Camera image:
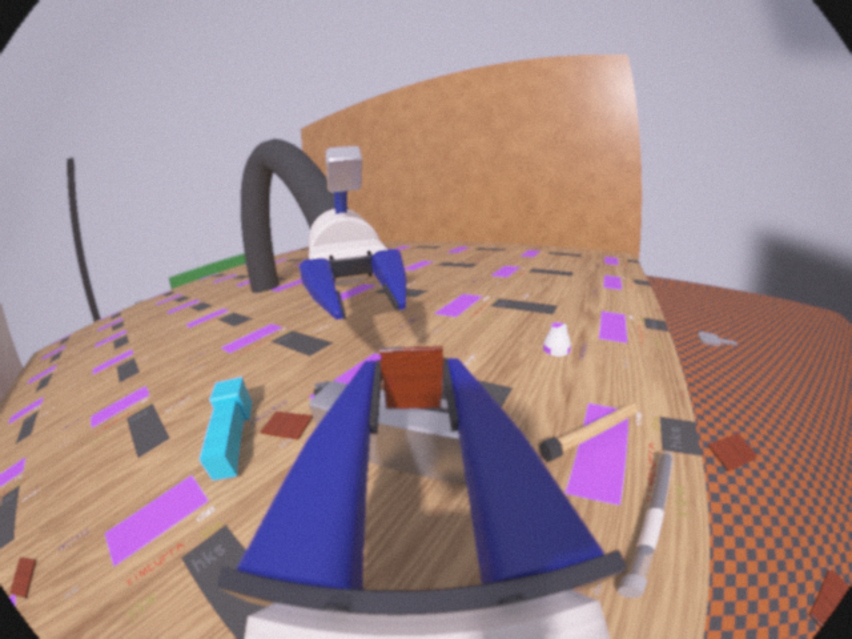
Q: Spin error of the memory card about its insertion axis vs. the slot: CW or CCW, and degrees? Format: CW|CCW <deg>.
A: CCW 23.2
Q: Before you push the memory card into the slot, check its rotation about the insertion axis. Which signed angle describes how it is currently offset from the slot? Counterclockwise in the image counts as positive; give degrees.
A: +23.2°
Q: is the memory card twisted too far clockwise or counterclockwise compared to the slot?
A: counterclockwise
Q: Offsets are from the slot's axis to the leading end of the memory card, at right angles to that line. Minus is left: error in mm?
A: -5.4 mm
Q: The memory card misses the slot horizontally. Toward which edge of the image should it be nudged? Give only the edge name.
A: right
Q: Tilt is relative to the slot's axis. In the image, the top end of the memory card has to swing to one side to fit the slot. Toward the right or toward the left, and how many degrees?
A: Toward the left, 3.8°
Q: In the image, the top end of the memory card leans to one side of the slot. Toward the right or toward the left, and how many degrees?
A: Toward the right, 3.8°
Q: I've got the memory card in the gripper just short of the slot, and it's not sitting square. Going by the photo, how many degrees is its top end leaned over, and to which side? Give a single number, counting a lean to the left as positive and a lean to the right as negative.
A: -3.8°
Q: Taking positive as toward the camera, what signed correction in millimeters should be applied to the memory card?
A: -13.5 mm
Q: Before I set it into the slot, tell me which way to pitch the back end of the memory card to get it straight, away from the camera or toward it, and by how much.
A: Away from the camera by 8.4°
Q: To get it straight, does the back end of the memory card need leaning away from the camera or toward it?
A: Away from the camera
